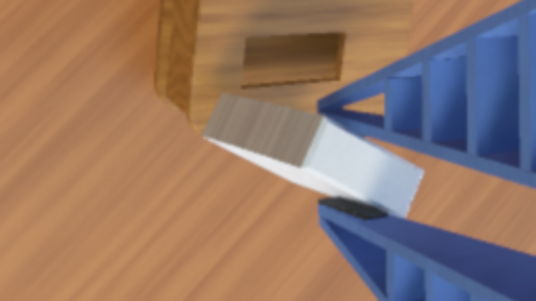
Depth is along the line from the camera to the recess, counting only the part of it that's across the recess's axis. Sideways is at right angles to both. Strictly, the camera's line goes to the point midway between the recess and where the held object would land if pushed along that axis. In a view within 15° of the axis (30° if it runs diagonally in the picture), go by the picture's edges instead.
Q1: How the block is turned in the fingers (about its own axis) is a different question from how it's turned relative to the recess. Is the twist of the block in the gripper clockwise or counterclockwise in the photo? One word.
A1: clockwise
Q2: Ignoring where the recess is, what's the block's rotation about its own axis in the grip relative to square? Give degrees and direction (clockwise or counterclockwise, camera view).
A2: 29° clockwise
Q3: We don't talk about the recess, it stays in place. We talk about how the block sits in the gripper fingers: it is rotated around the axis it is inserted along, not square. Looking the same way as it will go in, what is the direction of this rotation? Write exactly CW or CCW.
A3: CW
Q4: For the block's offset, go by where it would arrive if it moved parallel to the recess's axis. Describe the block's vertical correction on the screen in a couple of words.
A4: Move it up
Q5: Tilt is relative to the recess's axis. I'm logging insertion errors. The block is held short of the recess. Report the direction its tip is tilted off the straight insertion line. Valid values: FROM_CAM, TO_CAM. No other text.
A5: FROM_CAM
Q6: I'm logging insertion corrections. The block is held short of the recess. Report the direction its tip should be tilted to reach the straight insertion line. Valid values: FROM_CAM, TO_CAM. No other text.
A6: TO_CAM
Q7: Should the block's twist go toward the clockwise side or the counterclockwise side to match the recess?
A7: counterclockwise
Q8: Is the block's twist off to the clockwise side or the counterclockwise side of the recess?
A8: clockwise
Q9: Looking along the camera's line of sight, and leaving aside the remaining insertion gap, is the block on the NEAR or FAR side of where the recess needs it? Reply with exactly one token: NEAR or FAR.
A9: NEAR
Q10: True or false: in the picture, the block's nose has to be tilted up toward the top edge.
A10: True
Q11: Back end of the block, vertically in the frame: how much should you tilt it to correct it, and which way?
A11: 11°, down
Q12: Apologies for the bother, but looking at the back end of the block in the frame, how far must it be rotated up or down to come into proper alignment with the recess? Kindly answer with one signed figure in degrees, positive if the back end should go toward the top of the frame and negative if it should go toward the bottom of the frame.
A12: -11°
